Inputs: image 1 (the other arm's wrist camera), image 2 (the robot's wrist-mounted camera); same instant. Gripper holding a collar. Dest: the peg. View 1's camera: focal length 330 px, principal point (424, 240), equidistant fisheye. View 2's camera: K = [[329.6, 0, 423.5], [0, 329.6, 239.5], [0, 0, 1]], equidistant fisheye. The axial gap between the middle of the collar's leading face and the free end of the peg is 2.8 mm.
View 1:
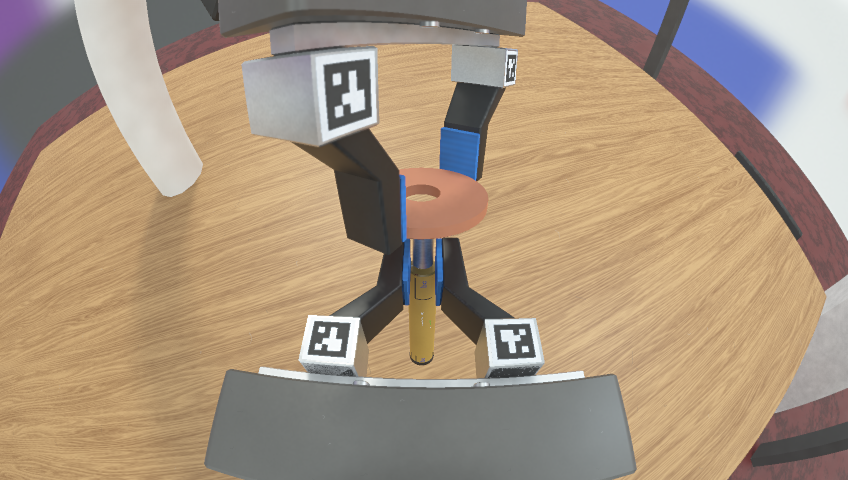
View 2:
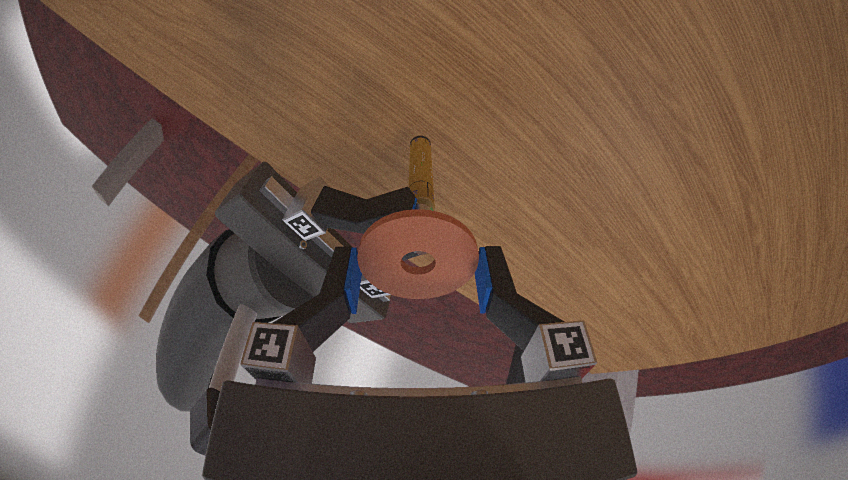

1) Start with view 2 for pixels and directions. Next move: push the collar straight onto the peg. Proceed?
Yes. It's lined up and straight, so push it straight on.
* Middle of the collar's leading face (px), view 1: (421, 202)
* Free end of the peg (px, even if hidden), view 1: (423, 207)
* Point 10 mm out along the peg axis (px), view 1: (423, 183)
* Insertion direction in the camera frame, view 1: [-0.01, 0.82, 0.57]
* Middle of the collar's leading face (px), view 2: (418, 255)
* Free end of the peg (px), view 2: (421, 250)
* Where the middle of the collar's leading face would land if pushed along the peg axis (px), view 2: (418, 250)
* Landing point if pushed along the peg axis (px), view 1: (421, 209)
